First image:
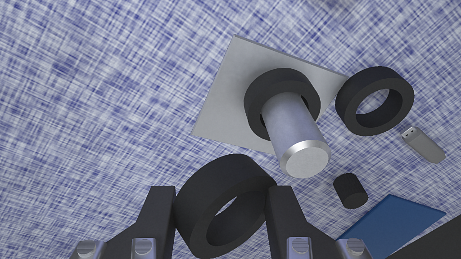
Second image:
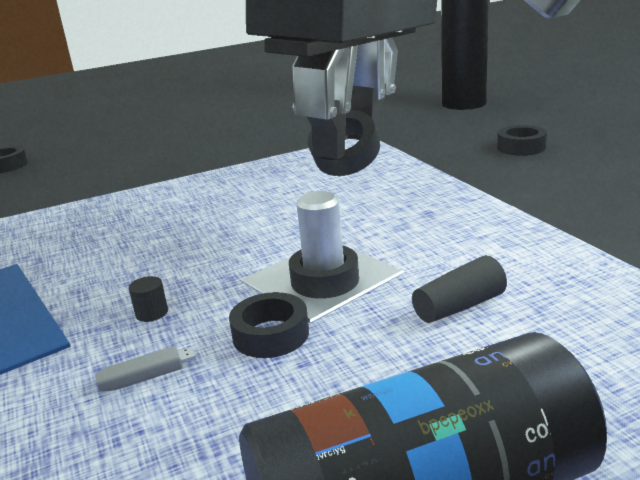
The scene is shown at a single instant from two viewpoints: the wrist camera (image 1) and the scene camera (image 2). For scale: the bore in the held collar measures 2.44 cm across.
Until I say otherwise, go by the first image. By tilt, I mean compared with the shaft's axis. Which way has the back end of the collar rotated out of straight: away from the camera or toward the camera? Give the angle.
Away from the camera, 8°

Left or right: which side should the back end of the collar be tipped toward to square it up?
Left

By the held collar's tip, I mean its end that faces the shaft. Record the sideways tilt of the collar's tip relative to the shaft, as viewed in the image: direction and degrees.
Left, 26°

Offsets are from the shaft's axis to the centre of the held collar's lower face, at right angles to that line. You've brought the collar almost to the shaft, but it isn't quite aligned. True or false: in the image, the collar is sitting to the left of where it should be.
True
